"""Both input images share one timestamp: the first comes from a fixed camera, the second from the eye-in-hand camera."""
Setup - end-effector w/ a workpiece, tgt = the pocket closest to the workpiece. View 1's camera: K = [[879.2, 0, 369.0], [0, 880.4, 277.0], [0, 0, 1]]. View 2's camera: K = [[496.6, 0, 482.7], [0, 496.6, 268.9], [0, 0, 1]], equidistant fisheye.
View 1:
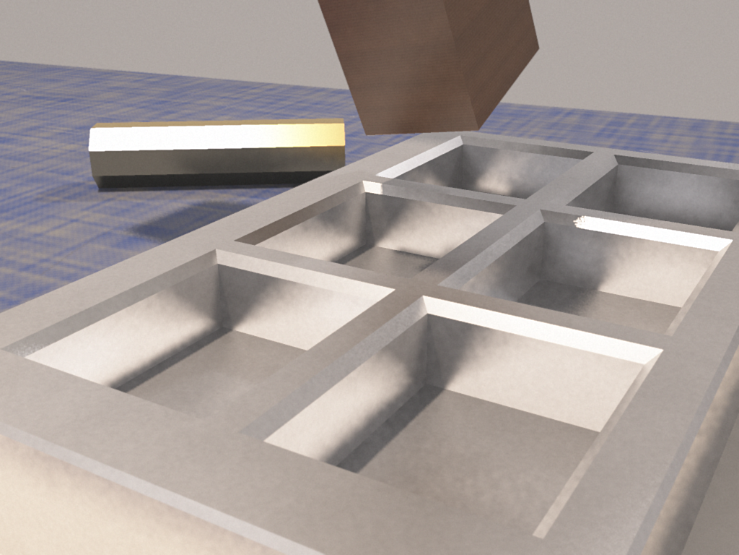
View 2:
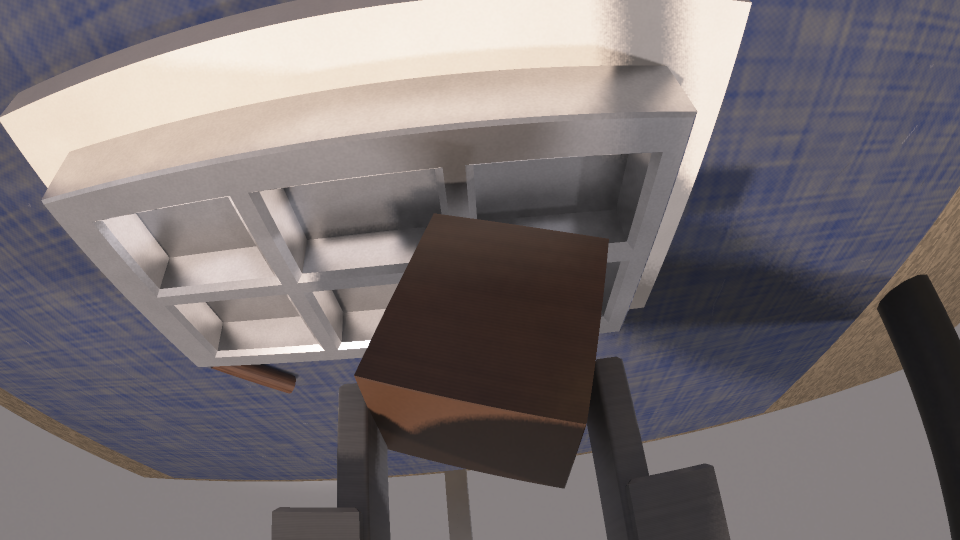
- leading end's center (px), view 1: (454, 91)
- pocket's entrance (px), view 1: (488, 163)
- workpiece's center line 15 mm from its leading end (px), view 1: (438, 33)
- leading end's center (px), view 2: (518, 272)
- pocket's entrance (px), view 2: (561, 212)
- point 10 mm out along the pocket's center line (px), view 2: (568, 241)
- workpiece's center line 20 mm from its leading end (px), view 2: (499, 338)
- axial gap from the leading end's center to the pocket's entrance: 20.7 mm
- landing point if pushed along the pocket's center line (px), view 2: (507, 209)
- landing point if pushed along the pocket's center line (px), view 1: (452, 174)

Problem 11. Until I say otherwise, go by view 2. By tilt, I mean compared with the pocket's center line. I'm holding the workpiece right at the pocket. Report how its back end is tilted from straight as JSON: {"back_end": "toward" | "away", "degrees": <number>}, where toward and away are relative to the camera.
{"back_end": "toward", "degrees": 13}

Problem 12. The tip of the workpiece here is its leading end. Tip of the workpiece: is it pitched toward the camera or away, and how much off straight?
Away, 13°

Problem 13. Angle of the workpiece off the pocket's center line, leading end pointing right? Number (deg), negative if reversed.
17

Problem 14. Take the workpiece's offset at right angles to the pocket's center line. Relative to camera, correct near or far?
Far

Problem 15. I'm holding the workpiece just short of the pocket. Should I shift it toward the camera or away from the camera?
I should shift it away from the camera.

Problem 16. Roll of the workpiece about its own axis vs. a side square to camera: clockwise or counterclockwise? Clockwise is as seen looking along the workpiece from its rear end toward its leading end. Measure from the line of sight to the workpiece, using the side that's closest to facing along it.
counterclockwise
